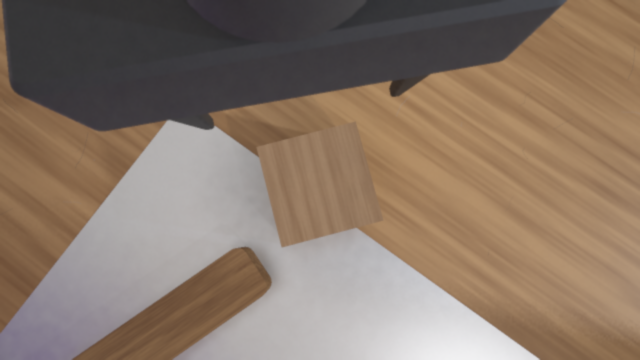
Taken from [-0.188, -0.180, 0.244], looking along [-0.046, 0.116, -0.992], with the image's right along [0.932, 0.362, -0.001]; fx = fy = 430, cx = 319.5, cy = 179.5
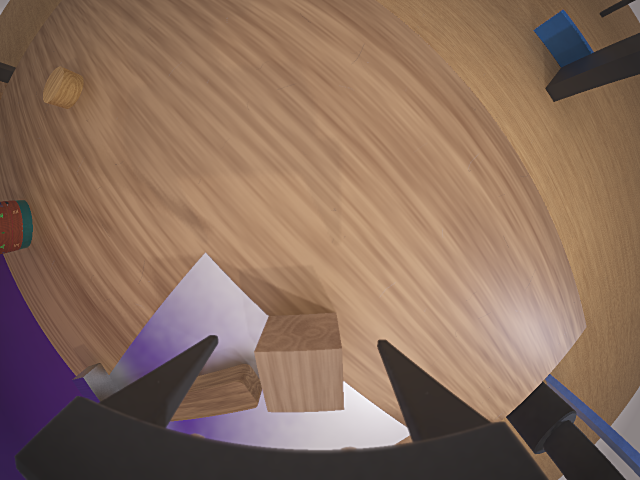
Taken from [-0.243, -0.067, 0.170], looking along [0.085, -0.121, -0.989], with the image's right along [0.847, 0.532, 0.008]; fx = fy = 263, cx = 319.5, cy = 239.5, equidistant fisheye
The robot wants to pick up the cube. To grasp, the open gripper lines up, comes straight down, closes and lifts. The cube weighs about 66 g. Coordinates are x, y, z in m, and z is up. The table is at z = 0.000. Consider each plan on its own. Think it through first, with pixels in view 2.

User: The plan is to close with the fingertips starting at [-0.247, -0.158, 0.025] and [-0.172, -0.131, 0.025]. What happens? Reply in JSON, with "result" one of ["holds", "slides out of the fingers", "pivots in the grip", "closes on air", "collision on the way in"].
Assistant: Open fingertips: [235, 324] and [359, 350]
Their height above the table: 0.025 m
Way in: clear.
The fingers overlap it by 0.023 m from their tips.
Width at the pads: 0.049 m
Once gripped, the pads press on it about 15° from head-on.
Weight: about 66 g
Center of mass: [303, 361], 0.020 m horizontally from the middle of where it's gripped
The pads can hold that.
Answer: {"result": "holds"}

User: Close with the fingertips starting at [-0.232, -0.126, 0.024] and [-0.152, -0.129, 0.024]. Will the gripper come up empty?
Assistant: Open fingertips: [281, 296] and [385, 358]
Their height above the table: 0.024 m
Way in: clear.
The fingers overlap it by 0.024 m from their tips.
They meet a corner or a slope.
That's too steep for friction to hold.
Answer: Yes.

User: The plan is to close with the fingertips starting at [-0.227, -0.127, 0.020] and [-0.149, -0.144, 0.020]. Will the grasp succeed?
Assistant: Open fingertips: [287, 300] and [373, 371]
Their height above the table: 0.020 m
Way in: clear.
The fingers overlap it by 0.028 m from their tips.
They meet a corner or a slope.
That's too steep for friction to hold.
Answer: No.

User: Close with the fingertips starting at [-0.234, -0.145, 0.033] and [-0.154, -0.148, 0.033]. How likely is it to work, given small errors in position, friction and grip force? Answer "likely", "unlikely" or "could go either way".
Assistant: Open fingertips: [261, 325] and [367, 384]
Their height above the table: 0.033 m
Way in: clear.
The fingers overlap it by 0.015 m from their tips.
They meet a corner or a slope.
That's too steep for friction to hold.
Answer: unlikely

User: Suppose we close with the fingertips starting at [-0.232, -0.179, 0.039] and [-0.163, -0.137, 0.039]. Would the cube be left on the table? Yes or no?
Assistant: Open fingertips: [237, 370] and [367, 373]
Their height above the table: 0.039 m
Way in: clear.
The fingers overlap it by 0.009 m from their tips.
Width at the pads: 0.047 m
Once gripped, the pads press on it about 5° from head-on.
Weight: about 66 g
Center of mass: [303, 361], 0.001 m horizontally from the middle of where it's gripped
The pads can hold that.
Answer: No
